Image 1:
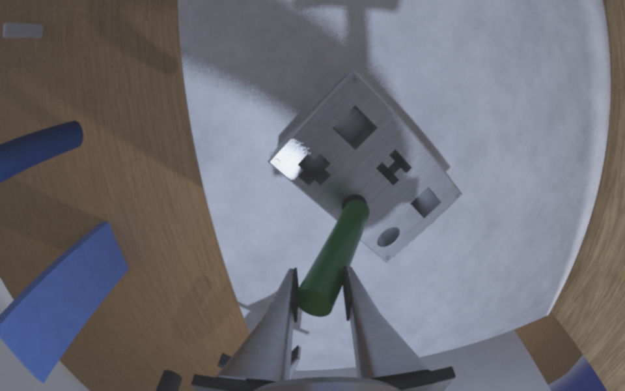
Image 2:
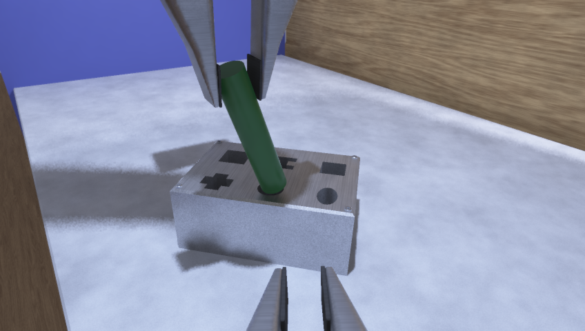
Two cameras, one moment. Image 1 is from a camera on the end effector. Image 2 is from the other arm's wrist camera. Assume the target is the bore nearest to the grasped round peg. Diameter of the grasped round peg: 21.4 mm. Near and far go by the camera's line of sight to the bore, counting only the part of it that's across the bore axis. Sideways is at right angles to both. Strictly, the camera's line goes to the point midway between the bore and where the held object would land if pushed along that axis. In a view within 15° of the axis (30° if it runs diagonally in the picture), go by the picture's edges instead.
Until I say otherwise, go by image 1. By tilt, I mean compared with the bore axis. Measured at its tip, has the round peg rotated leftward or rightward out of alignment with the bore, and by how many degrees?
Rightward, 21°
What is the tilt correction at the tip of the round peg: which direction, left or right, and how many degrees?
Left, 21°
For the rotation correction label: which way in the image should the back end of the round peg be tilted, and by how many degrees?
Right, 21°
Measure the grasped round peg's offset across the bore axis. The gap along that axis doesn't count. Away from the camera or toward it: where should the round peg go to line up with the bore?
Toward it
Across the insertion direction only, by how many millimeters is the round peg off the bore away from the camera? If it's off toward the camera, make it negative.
+2.9 mm
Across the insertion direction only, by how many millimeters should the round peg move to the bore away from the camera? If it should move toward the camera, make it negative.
-2.9 mm
